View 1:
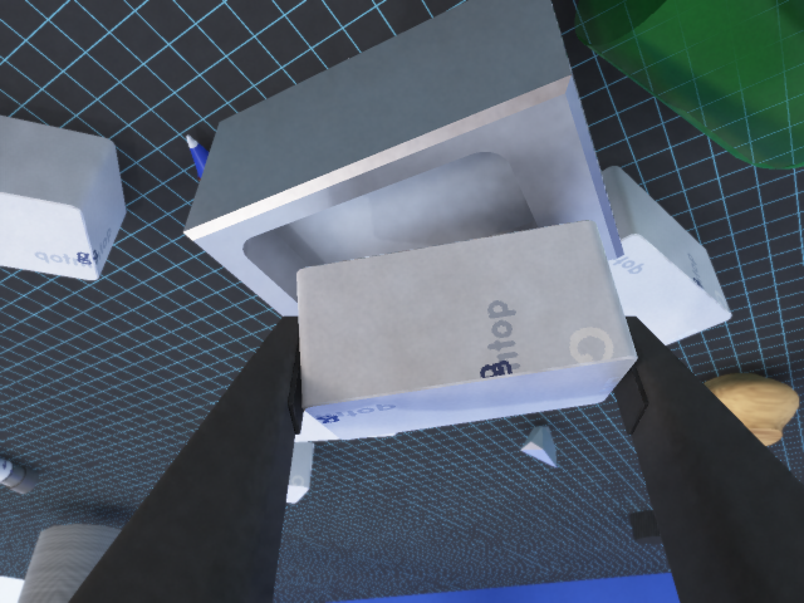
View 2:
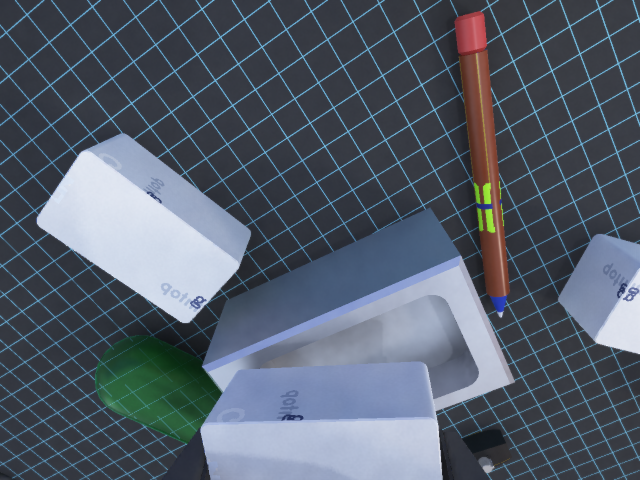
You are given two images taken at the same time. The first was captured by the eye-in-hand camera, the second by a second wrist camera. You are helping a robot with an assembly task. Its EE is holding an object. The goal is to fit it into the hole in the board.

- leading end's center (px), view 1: x=447, y=279
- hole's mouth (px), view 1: x=395, y=253
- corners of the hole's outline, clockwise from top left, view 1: x=232, y=244, x=500, y=143, x=554, y=262, x=324, y=327
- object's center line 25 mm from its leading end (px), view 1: x=468, y=403
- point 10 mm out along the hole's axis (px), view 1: x=393, y=290
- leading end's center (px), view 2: x=333, y=413
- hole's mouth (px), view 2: x=368, y=374
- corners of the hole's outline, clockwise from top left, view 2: x=251, y=368, x=441, y=288, x=483, y=380, x=307, y=446
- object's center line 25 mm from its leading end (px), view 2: x=321, y=477
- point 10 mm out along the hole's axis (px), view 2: x=371, y=398
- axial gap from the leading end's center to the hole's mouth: 1.07 cm
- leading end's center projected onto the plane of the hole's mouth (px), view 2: x=332, y=386
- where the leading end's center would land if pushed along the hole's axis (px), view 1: x=445, y=239
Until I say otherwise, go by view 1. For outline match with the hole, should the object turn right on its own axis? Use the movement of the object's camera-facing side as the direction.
no
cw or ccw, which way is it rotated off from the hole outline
cw
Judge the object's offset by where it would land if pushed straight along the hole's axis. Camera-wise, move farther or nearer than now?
Farther
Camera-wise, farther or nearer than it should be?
Nearer
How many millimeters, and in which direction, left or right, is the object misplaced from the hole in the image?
10.8 mm, right
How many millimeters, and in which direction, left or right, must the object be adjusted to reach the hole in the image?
10.8 mm, left
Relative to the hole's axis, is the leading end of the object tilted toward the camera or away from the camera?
toward
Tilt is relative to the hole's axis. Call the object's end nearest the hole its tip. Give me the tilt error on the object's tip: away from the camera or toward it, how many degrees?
Toward the camera, 11°
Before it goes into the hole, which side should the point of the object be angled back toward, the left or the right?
It should be angled back toward the right.
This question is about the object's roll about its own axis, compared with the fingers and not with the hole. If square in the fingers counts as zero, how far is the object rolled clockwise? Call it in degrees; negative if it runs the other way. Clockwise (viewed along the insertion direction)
-7
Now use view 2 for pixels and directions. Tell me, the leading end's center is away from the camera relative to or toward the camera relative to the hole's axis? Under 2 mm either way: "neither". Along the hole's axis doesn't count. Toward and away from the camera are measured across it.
away
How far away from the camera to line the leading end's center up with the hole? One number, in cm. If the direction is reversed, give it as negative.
-0.36
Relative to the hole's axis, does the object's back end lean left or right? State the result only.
left
